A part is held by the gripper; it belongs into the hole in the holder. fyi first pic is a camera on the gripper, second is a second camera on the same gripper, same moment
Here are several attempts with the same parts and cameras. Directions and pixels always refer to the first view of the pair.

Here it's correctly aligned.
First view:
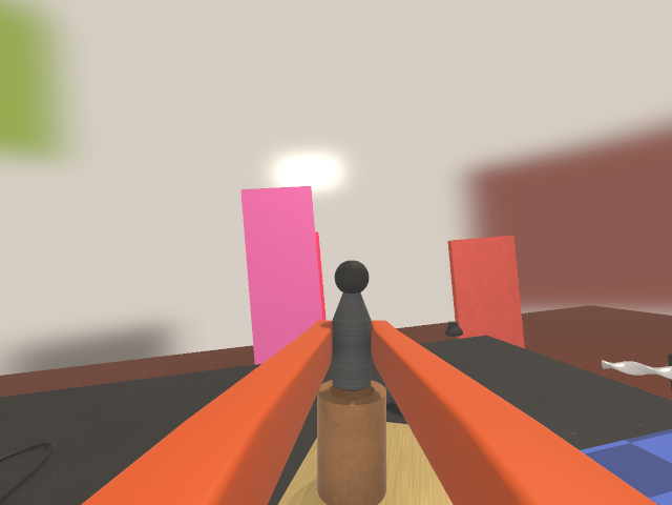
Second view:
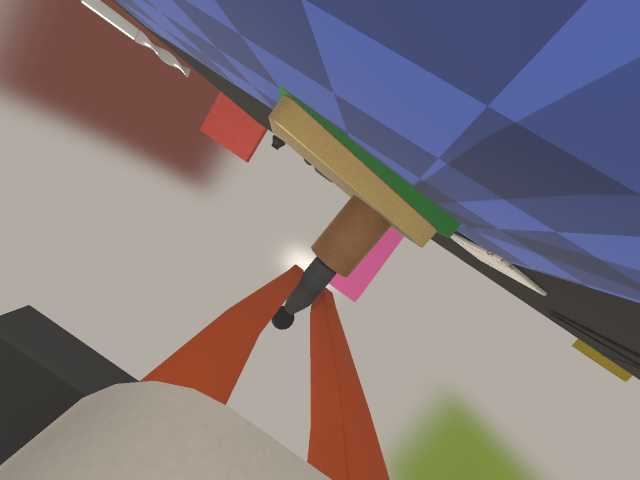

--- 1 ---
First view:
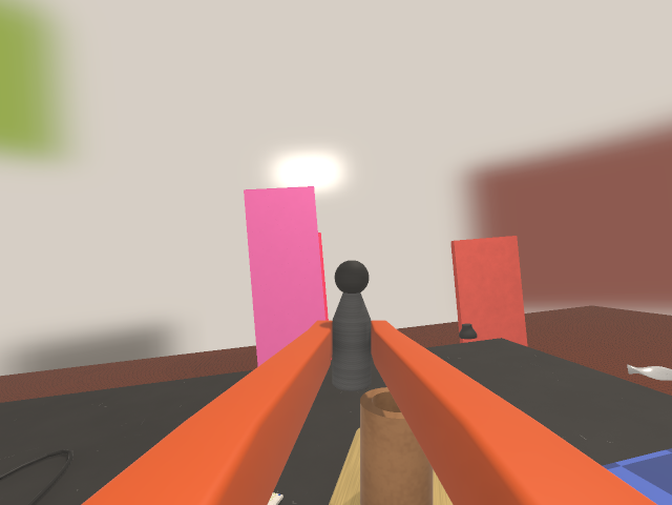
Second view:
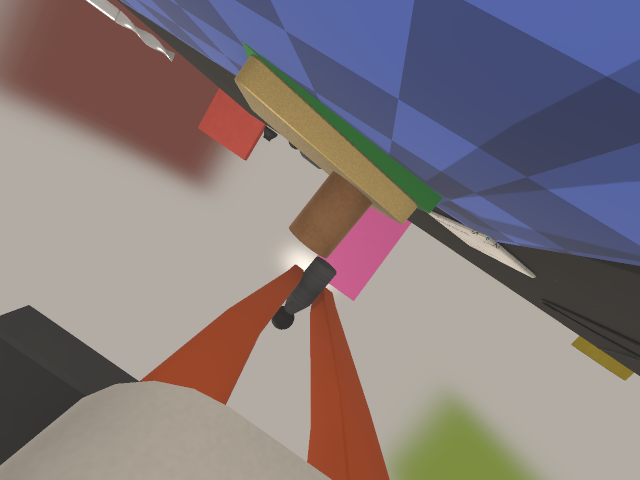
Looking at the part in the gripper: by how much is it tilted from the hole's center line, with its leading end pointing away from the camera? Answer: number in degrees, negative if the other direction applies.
0.0
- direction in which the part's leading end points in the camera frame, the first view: [0.00, 1.00, 0.00]
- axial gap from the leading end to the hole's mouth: 4.6 mm

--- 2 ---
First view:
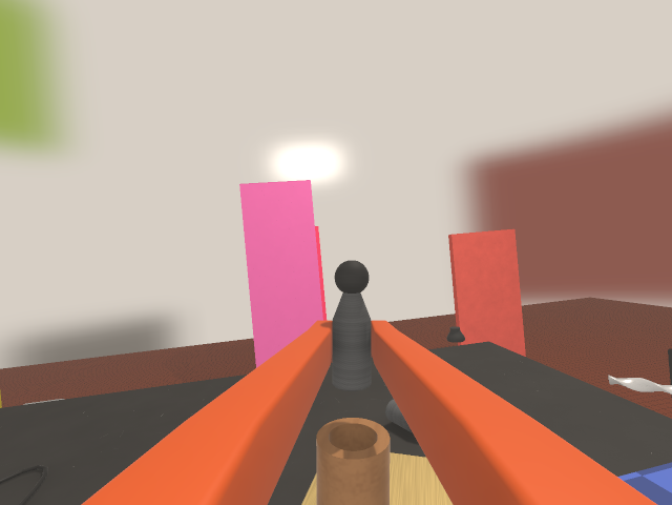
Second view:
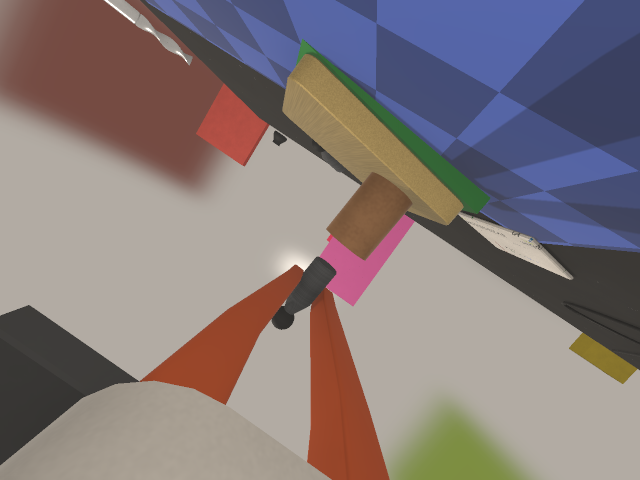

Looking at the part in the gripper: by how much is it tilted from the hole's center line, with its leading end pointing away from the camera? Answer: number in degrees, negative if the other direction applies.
-1.5
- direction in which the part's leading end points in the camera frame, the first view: [0.00, 1.00, 0.00]
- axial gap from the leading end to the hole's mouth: 16.6 mm
